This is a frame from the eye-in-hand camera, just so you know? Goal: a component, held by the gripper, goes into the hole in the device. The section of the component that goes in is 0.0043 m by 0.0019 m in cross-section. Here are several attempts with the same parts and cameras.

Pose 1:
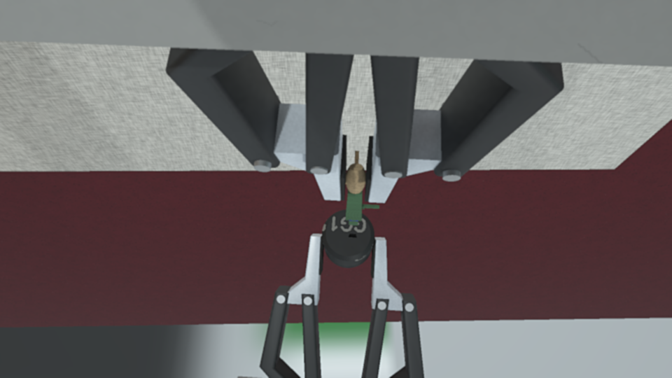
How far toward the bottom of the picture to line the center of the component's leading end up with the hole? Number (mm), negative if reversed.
0
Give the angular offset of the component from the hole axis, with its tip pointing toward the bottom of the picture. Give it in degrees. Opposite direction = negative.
0.0
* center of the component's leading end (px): [353, 223]

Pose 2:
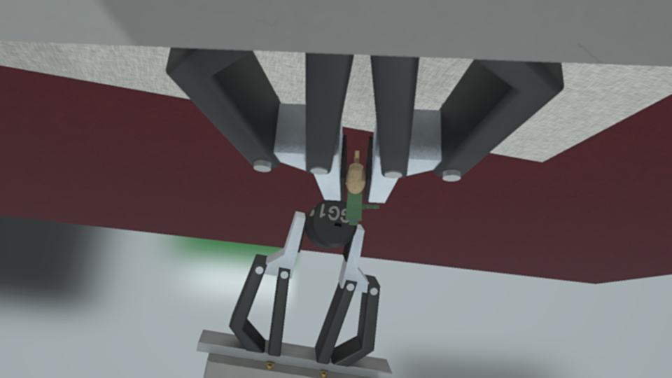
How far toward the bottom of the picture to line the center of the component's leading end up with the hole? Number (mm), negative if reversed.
-3
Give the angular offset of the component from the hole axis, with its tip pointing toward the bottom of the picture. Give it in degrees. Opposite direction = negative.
+10.0
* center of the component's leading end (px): [353, 223]

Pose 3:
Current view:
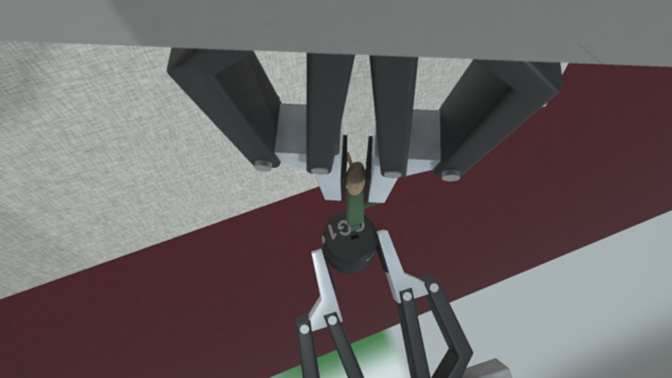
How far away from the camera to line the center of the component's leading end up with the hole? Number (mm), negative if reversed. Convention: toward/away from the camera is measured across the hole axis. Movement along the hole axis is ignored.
0
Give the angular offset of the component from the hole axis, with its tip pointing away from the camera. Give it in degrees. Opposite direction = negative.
+0.1
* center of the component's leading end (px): [354, 228]

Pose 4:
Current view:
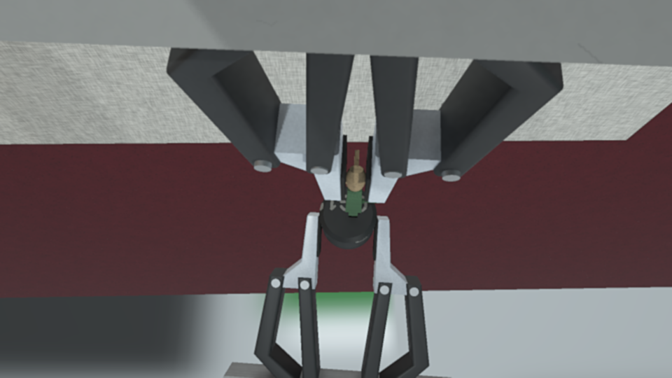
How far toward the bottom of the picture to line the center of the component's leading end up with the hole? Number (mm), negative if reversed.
0
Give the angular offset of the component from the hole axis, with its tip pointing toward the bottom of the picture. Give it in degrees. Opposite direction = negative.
-0.5
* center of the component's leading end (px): [353, 214]

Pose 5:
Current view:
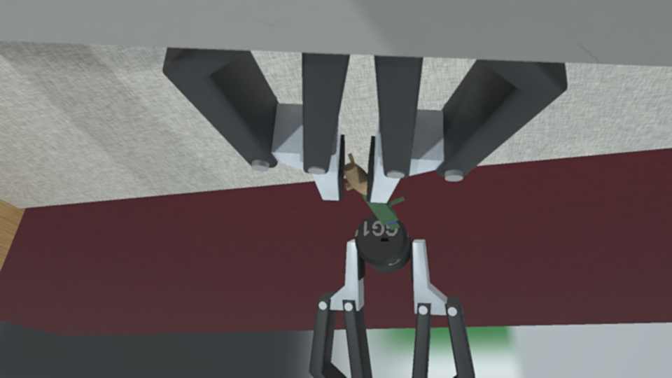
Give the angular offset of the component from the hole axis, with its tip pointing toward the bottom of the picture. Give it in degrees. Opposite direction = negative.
+1.7
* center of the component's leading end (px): [395, 226]

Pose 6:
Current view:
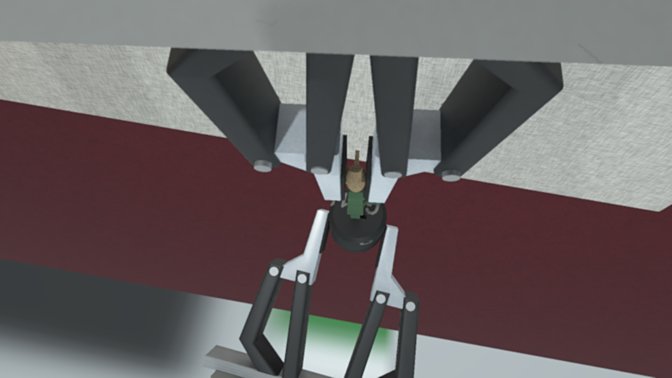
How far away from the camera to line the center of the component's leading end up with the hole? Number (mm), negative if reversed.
+1
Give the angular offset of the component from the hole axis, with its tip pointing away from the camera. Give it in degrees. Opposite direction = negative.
+3.2
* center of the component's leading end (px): [355, 216]

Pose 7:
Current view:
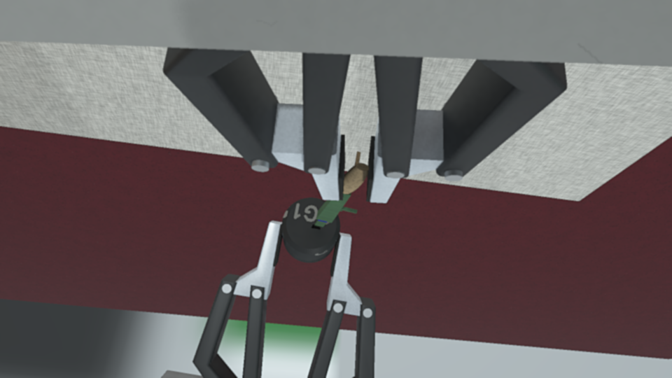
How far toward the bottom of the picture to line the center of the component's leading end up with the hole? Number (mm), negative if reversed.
0
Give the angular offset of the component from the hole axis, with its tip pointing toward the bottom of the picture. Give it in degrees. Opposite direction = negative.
+0.5
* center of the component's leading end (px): [319, 224]

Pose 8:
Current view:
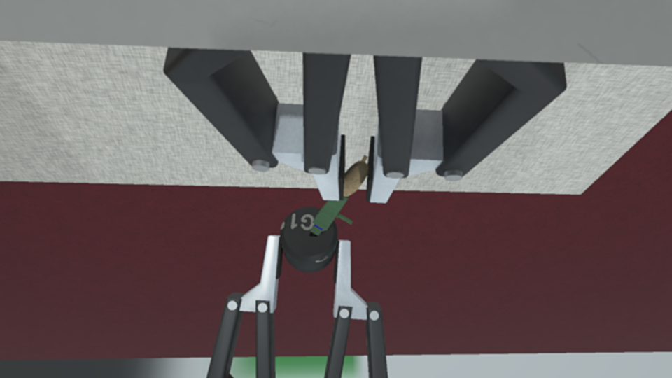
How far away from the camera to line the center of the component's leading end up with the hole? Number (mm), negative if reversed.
+1
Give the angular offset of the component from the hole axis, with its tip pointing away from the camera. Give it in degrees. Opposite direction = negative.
-0.1
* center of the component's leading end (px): [315, 231]
